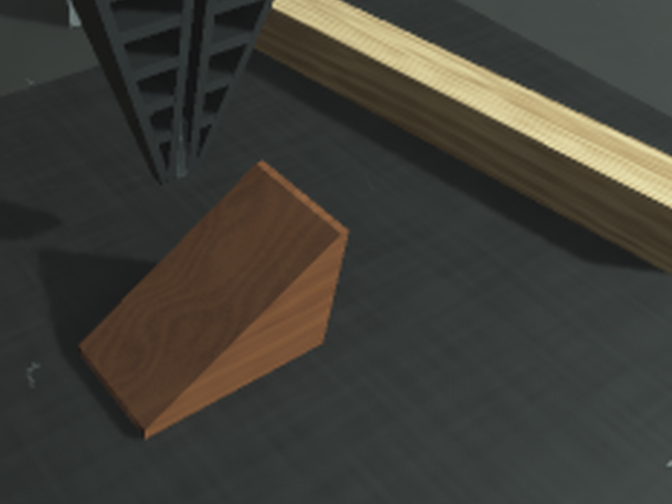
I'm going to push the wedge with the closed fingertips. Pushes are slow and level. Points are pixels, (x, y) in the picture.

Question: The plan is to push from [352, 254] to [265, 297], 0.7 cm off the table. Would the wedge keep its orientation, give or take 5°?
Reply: Yes.

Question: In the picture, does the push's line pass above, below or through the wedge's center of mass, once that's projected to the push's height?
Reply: Through it

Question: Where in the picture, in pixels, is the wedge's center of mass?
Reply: [229, 300]

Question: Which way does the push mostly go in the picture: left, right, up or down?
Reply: left
